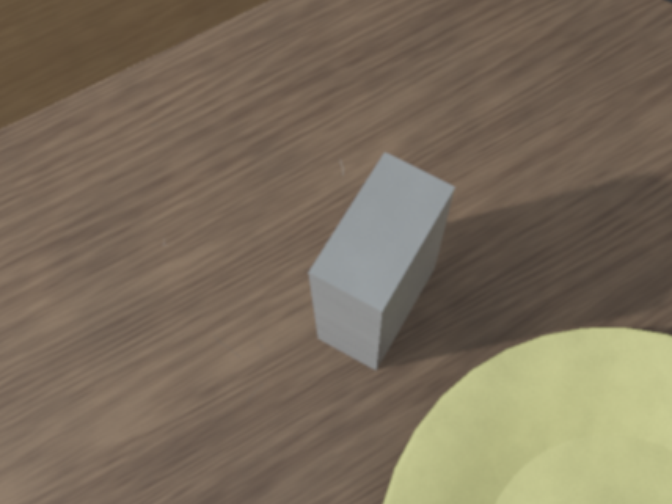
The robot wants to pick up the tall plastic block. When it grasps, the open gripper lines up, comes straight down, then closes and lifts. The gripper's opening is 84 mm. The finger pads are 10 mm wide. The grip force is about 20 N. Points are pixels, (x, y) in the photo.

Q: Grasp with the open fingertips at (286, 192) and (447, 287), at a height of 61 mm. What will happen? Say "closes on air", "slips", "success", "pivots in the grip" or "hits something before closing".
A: success
